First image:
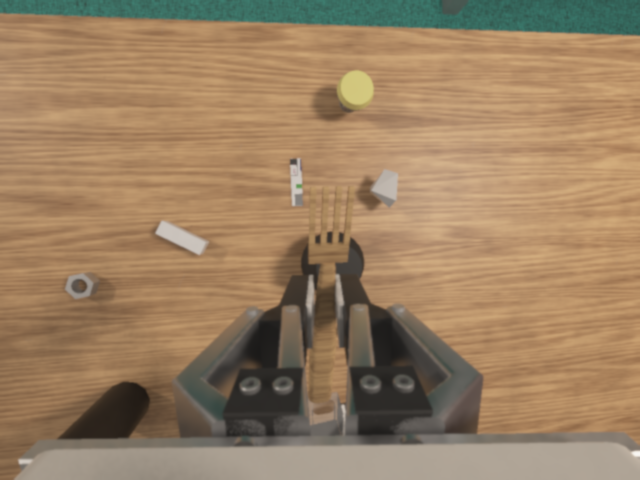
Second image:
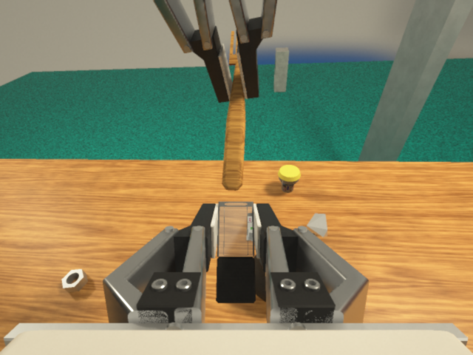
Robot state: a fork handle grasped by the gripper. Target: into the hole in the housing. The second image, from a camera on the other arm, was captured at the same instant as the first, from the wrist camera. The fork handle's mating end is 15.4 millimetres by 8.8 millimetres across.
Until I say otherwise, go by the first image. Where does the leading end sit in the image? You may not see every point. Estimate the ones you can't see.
[319, 399]
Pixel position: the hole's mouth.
[323, 406]
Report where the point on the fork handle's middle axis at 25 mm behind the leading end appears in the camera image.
[320, 376]
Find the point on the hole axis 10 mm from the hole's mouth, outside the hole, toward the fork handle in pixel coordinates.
[323, 398]
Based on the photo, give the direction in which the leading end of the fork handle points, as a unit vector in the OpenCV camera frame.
[-0.03, 0.83, 0.55]
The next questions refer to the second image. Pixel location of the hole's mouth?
[235, 204]
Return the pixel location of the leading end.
[231, 189]
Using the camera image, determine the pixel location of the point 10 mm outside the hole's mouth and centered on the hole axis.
[235, 190]
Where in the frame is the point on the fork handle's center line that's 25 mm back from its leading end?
[233, 158]
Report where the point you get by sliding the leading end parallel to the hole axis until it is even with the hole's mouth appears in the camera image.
[231, 204]
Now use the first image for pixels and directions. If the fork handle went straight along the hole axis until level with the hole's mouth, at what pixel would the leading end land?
[319, 408]
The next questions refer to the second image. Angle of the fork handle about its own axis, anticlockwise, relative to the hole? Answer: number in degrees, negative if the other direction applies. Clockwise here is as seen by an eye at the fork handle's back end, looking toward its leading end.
-4
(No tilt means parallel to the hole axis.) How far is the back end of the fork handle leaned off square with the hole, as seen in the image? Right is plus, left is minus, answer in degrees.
3°
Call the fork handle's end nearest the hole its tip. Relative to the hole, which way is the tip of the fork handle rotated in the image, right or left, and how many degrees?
Left, 3 degrees
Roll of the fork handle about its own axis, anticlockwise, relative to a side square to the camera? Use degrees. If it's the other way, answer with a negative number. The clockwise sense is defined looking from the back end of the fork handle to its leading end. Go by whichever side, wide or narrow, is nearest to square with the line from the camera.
-6
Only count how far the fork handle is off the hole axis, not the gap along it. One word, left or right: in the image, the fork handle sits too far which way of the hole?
left
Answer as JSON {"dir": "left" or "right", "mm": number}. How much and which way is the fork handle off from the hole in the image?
{"dir": "left", "mm": 2.9}
